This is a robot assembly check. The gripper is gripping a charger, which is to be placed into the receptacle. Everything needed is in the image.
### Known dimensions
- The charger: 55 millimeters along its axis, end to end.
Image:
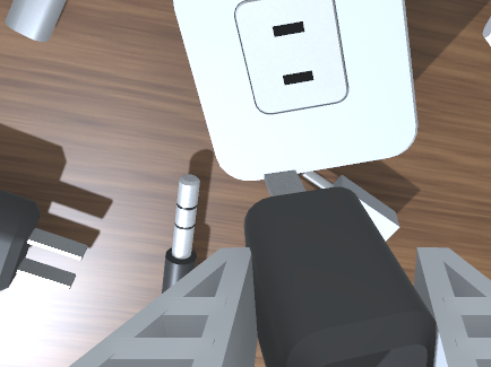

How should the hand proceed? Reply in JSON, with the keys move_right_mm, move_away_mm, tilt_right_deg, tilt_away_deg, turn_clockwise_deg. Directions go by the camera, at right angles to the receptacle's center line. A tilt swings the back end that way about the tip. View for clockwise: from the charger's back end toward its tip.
{"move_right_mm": 2.7, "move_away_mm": -17.7, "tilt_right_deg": -13, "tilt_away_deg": 1, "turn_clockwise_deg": -9}
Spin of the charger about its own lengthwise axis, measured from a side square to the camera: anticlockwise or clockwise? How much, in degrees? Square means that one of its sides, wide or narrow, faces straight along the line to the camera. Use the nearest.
clockwise, 16.7°
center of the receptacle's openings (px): [293, 53]
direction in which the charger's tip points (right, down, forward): [-0.28, -0.43, 0.86]
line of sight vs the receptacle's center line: 19.1°
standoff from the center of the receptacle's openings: 39.6 mm
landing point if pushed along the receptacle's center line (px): [282, 119]
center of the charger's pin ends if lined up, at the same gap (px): [295, 122]
